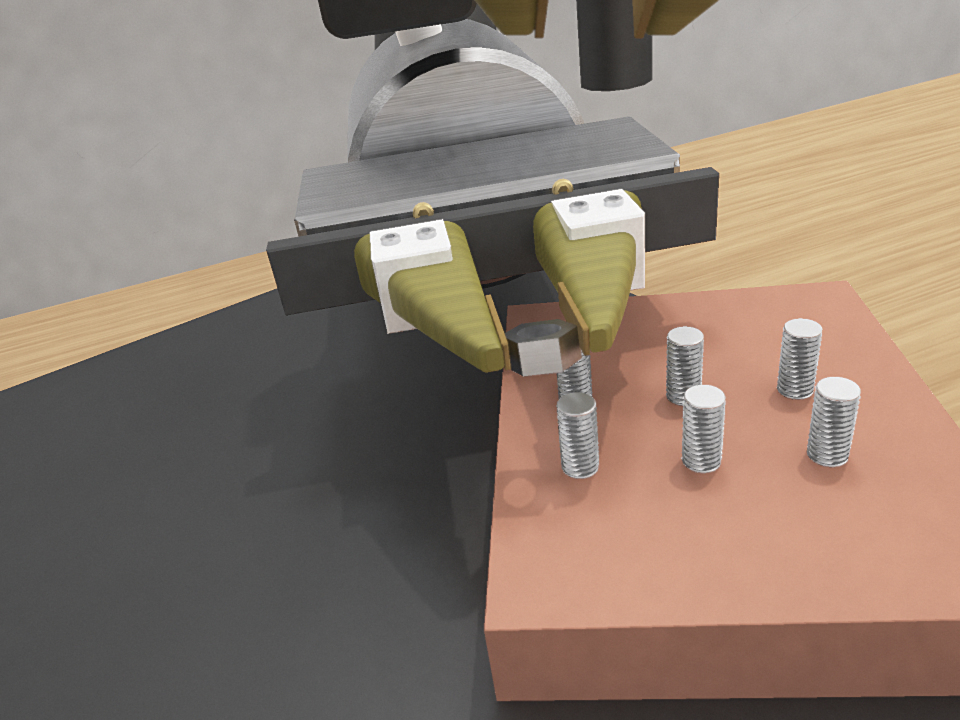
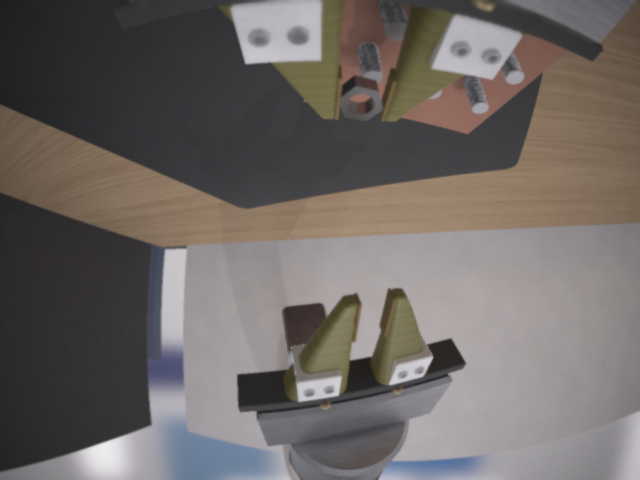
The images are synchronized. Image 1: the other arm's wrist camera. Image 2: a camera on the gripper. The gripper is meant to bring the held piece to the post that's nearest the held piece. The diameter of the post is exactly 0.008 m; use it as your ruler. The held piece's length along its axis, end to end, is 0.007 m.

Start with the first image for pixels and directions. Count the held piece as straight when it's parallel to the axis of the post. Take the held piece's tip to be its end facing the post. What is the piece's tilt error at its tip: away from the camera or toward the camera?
The tip is off by 14.0° toward the camera.

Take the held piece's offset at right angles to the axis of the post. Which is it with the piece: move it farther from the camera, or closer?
Move it closer to the camera, 1.0 mm.

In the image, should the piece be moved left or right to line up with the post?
Right

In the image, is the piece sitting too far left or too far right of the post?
Left

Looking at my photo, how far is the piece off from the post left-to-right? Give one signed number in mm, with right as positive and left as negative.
-5.7 mm

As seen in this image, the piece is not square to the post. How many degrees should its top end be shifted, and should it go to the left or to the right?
3.3 degrees, to the right

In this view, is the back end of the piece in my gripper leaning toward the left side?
Yes

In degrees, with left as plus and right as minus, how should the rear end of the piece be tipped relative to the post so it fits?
-3.3°
